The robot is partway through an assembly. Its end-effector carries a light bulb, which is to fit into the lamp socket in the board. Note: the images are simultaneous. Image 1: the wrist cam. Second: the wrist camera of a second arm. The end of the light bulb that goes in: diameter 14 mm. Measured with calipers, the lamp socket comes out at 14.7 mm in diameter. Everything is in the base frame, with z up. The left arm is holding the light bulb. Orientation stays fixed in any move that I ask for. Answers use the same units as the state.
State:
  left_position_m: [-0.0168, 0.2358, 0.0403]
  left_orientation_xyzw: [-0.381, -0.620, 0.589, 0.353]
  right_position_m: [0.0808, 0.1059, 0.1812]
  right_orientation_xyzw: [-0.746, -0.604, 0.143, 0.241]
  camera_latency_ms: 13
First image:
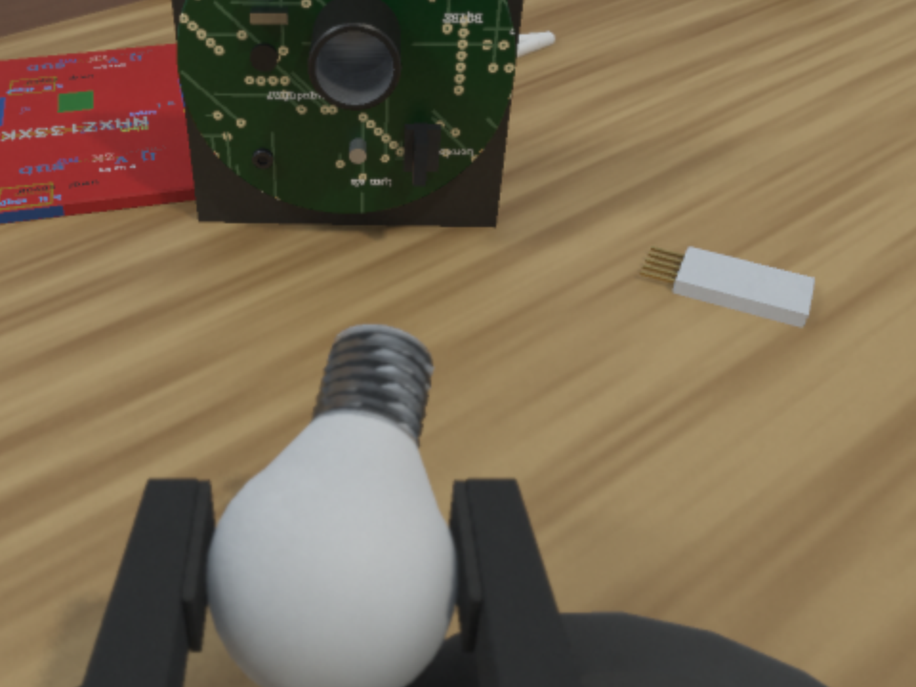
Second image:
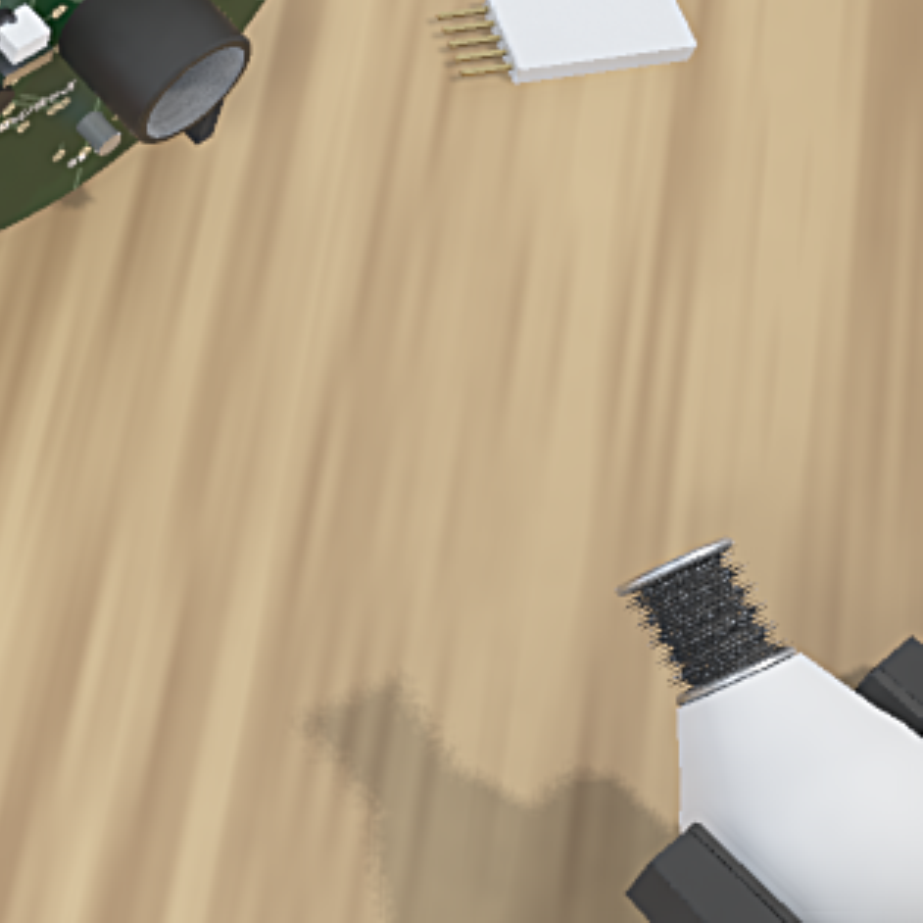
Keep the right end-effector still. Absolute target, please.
[0.0808, 0.1059, 0.1812]
